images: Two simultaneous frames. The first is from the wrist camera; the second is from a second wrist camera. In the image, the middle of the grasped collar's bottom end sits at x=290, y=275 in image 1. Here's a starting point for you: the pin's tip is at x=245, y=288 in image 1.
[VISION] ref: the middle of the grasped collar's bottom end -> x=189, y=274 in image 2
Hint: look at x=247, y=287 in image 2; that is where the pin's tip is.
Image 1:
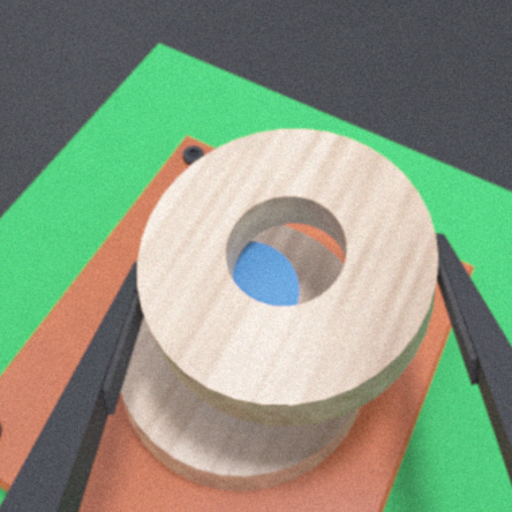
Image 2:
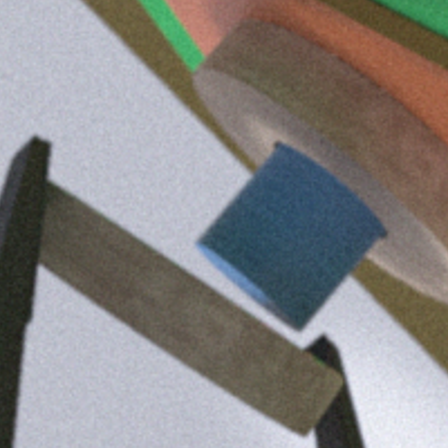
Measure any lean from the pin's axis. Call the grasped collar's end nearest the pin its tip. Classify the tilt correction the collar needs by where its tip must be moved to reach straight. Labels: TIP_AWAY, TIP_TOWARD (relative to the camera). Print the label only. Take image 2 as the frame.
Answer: TIP_AWAY

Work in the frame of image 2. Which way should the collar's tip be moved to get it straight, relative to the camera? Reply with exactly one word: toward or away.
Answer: away

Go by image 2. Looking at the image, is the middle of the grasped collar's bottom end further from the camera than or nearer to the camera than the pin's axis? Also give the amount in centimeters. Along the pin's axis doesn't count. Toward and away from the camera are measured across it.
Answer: 0.32 cm nearer

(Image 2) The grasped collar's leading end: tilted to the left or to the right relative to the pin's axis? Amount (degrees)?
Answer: 6 degrees left

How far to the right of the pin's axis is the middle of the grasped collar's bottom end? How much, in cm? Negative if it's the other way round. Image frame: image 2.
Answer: -0.72
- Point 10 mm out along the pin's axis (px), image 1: x=245, y=260
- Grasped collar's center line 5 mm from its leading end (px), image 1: x=288, y=260
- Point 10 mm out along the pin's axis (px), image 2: x=200, y=344
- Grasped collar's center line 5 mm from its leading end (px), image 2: x=168, y=305
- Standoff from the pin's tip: 0.40 cm
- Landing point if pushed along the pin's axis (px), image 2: x=208, y=252
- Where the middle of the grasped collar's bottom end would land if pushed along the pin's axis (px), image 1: x=289, y=286

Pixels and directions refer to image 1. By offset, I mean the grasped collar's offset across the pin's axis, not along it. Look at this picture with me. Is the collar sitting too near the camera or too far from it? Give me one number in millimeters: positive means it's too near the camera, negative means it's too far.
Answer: -0.9 mm

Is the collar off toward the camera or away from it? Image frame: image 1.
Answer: away
